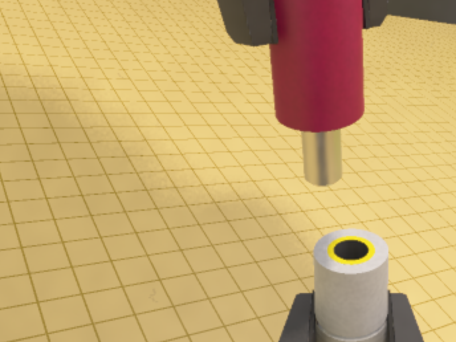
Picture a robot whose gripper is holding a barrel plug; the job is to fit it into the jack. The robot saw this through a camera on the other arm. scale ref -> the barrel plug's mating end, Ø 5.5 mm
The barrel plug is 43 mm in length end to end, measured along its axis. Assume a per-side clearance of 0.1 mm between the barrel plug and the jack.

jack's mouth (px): [351, 249]
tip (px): [323, 179]
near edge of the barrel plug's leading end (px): [323, 187]
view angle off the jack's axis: 55°
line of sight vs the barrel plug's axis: 57°
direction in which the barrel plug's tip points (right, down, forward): [0.03, 0.92, 0.40]
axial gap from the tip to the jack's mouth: 16.6 mm
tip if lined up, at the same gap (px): [350, 157]
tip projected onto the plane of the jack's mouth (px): [325, 277]

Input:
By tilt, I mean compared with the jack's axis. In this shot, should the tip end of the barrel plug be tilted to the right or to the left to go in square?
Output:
It should be tilted to the left.

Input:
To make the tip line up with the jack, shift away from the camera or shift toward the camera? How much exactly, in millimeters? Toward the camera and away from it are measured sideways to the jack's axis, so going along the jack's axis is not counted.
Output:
away, 6.8 mm

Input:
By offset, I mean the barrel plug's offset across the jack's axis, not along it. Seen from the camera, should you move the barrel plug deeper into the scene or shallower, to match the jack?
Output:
Deeper

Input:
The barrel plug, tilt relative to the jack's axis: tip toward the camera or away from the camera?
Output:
away

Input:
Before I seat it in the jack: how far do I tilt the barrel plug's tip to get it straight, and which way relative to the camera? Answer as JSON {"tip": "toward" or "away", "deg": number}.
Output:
{"tip": "toward", "deg": 5}
